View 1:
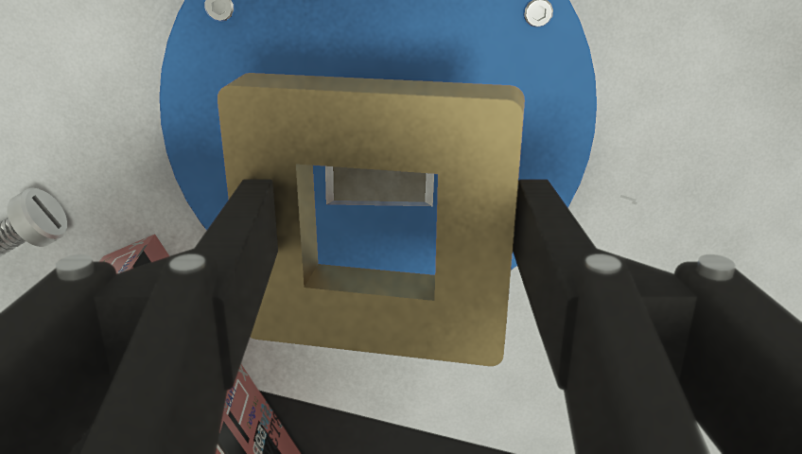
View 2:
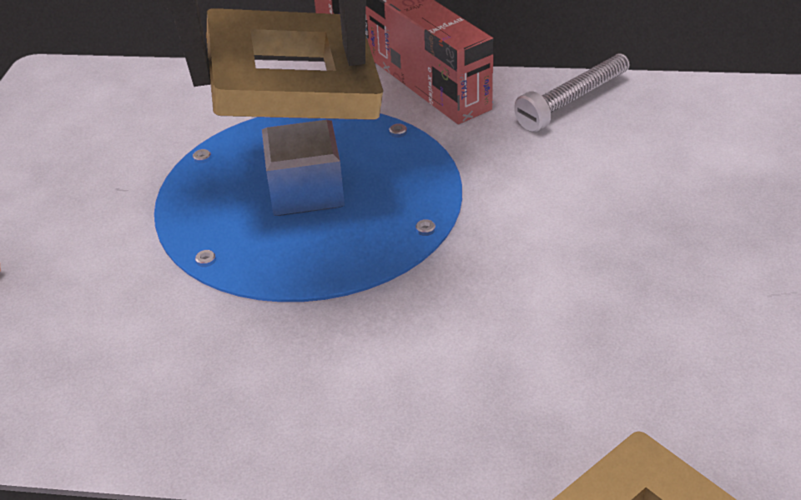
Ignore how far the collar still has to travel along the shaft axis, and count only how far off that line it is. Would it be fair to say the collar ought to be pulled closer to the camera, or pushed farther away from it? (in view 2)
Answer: pulled
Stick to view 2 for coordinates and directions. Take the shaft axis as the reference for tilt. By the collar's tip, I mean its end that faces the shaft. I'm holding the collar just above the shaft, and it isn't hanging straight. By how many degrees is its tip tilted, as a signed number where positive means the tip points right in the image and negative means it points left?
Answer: -10.9°
